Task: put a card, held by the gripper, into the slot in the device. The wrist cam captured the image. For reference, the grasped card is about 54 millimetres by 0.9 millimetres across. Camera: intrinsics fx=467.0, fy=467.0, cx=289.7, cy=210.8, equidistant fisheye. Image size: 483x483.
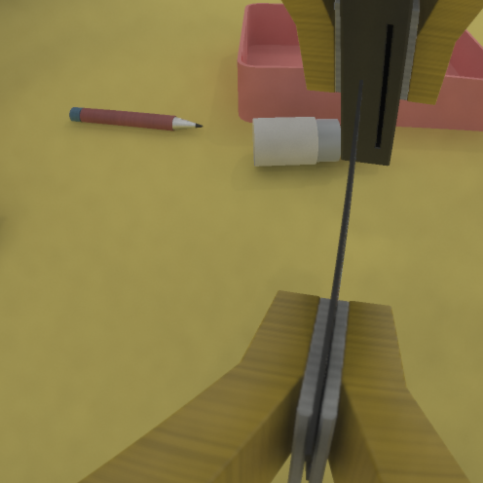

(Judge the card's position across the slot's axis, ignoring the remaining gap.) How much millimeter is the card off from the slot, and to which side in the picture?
6.1 mm to the left
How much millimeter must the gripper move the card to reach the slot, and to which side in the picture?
6.1 mm to the right
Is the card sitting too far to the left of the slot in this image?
Yes
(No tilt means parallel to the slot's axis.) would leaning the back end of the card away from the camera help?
yes
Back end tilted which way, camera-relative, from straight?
Toward the camera.
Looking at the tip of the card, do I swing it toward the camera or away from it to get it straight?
Toward
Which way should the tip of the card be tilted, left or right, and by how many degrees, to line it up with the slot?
Right, 2 degrees
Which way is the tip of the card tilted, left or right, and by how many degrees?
Left, 2 degrees
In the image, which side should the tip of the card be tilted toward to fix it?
Right
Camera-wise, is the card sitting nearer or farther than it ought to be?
farther
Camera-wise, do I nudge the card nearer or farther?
nearer
